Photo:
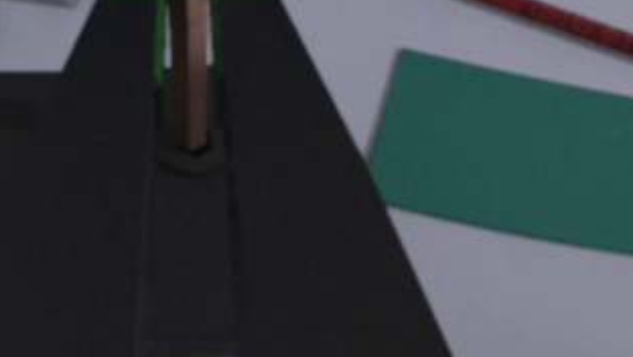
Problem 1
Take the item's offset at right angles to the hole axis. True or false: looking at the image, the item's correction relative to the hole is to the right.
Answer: True
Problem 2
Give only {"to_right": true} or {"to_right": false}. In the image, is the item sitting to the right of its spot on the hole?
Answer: {"to_right": false}
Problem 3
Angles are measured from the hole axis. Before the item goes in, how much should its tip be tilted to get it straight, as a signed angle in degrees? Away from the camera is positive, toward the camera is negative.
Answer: -3°
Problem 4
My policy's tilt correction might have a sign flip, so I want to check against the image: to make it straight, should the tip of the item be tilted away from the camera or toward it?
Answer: The tip should be tilted toward the camera.
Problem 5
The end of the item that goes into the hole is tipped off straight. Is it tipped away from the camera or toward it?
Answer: away
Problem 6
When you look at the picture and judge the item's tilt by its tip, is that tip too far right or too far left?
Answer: The tip is too far right.
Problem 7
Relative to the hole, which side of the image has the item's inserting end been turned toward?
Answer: Right
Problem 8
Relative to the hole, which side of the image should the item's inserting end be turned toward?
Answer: Left
